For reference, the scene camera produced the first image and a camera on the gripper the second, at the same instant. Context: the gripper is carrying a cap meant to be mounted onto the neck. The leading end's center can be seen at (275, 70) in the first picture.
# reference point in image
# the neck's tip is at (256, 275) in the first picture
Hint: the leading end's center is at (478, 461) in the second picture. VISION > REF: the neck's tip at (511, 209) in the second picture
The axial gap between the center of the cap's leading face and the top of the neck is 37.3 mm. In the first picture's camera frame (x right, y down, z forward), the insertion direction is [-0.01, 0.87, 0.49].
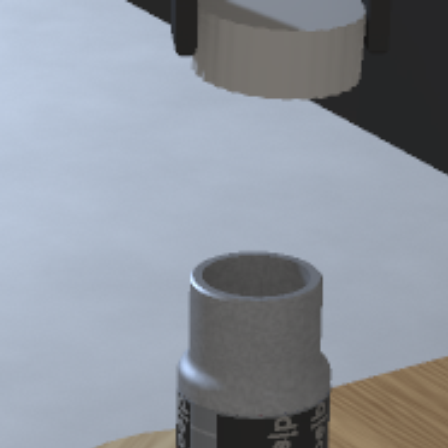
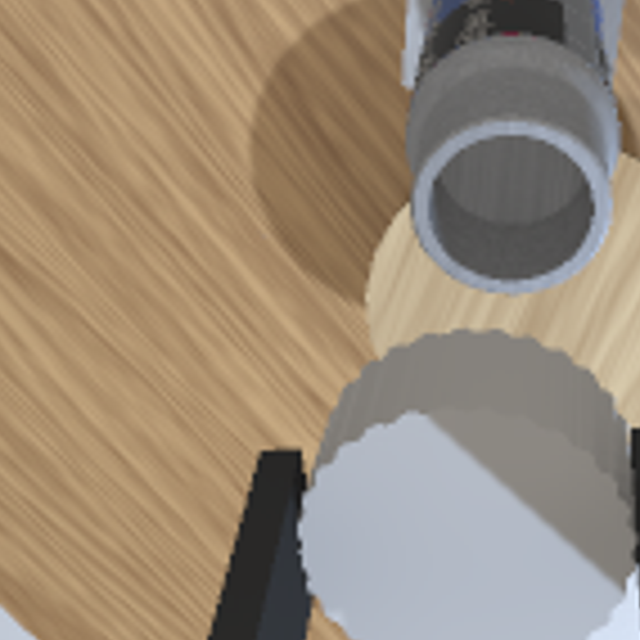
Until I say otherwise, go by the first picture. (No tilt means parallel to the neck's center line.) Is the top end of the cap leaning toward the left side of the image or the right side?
Right side
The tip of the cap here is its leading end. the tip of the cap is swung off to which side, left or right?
left
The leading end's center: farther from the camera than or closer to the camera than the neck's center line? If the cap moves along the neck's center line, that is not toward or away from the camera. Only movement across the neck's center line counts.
farther
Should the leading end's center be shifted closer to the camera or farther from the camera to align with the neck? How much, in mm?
closer, 8.7 mm
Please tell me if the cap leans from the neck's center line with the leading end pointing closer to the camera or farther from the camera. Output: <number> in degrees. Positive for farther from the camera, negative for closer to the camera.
1
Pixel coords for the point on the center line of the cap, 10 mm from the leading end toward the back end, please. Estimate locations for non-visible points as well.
(279, 18)
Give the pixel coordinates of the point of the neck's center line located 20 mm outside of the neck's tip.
(259, 175)
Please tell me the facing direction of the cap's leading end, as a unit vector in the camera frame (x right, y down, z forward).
[-0.06, 0.86, 0.51]
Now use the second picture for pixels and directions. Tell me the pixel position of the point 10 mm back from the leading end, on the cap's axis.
(469, 528)
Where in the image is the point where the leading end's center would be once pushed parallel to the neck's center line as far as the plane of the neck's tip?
(489, 269)
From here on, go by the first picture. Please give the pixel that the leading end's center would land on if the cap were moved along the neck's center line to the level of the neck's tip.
(270, 258)
